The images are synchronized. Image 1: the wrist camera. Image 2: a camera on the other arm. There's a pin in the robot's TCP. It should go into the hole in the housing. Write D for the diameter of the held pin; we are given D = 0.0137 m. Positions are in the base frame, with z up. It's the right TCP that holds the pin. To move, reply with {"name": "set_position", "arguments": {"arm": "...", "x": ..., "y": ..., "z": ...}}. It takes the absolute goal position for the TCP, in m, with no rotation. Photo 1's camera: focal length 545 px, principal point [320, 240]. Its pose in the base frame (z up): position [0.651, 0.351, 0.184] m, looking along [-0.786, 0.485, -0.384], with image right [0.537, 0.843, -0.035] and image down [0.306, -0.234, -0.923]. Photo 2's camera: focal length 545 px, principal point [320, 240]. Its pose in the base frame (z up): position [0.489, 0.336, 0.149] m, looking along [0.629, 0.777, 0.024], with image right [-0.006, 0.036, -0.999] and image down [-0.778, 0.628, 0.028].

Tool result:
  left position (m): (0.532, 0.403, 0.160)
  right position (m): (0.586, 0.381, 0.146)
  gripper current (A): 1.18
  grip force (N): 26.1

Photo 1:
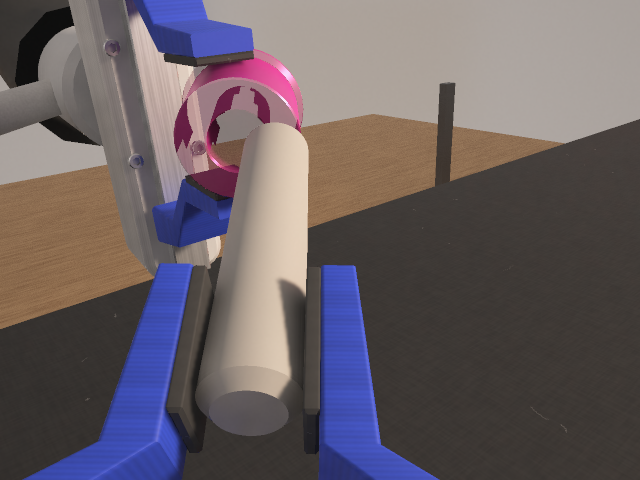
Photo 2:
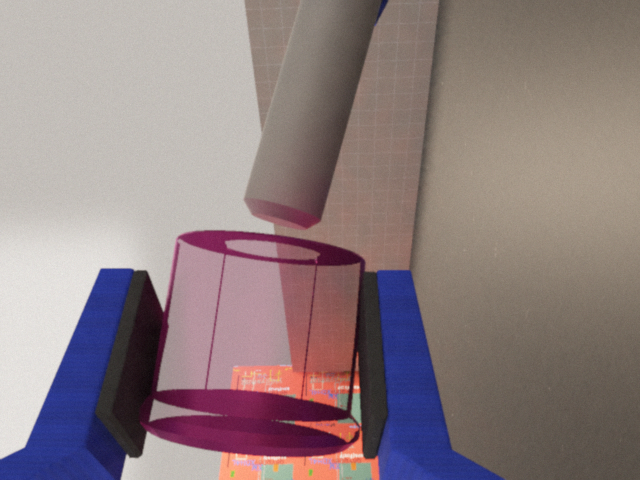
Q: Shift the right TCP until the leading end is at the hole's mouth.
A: {"name": "set_position", "arguments": {"arm": "right", "x": 0.576, "y": 0.376, "z": 0.146}}
